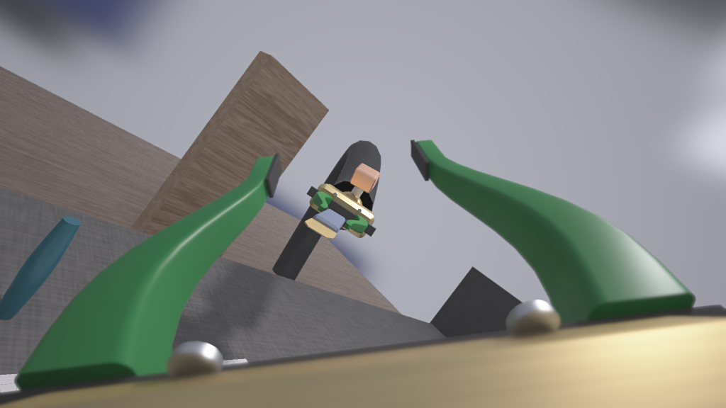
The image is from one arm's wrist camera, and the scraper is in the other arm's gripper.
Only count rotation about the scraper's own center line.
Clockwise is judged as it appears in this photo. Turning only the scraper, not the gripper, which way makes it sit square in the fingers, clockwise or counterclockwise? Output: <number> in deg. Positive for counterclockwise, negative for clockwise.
-2
